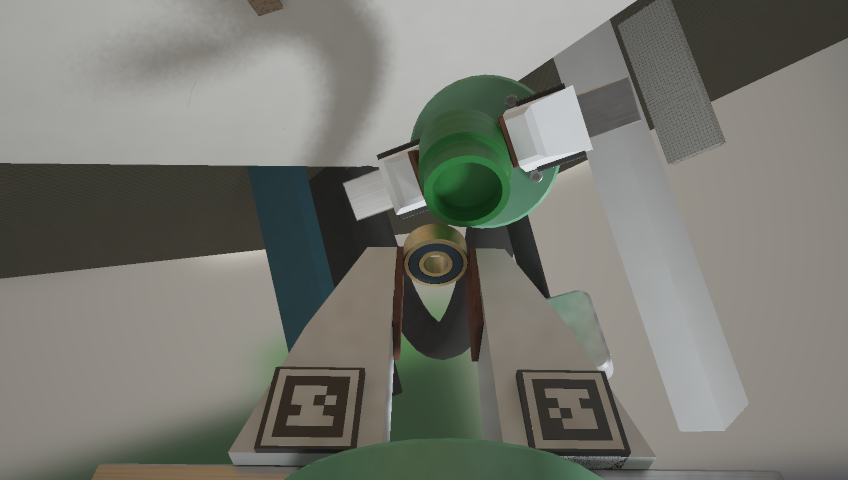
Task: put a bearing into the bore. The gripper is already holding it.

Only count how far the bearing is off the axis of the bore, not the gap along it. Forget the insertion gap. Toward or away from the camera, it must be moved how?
Toward the camera

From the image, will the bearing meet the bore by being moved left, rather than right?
No
